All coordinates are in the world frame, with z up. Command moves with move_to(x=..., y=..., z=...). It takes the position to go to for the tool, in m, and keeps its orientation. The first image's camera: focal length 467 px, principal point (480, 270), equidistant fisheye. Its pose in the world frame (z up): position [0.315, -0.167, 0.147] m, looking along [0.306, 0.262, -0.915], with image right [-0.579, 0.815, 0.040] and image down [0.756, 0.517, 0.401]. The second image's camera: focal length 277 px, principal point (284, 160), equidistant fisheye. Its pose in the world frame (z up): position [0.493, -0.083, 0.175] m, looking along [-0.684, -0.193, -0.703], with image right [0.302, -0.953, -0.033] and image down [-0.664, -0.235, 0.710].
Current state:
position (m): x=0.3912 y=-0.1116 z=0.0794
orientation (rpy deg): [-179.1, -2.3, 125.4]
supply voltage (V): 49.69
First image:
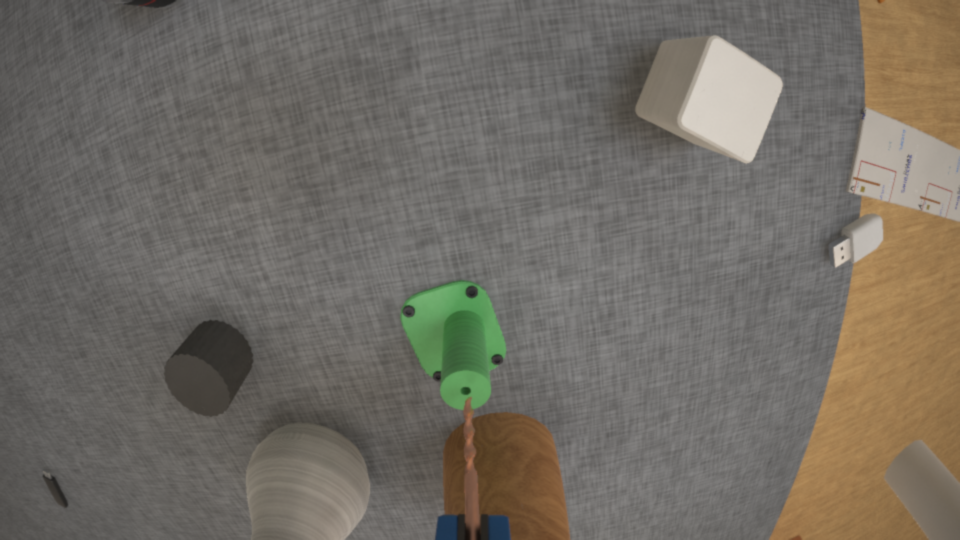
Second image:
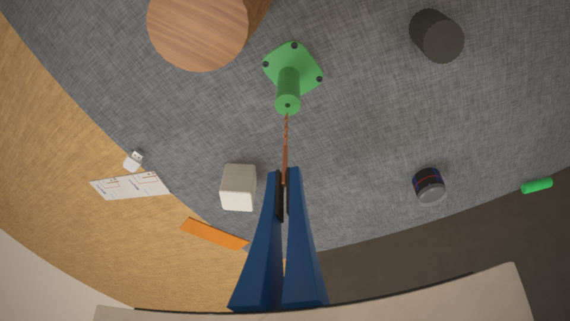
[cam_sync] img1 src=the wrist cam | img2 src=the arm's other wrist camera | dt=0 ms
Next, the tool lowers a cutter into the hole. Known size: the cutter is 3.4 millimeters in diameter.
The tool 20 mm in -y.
move_to(x=0.3912, y=-0.1316, z=0.0794)
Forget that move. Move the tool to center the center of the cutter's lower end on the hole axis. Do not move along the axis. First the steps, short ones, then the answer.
Now at x=0.3912 y=-0.1116 z=0.0794
Move by x=0.0022 y=0.0006 z=0.0000
x: 0.3912 + 0.0022 = 0.3934
y: -0.1116 + 0.0006 = -0.1110
z: 0.0794 + 0.0000 = 0.0794
Answer: move_to(x=0.3934, y=-0.1110, z=0.0794)
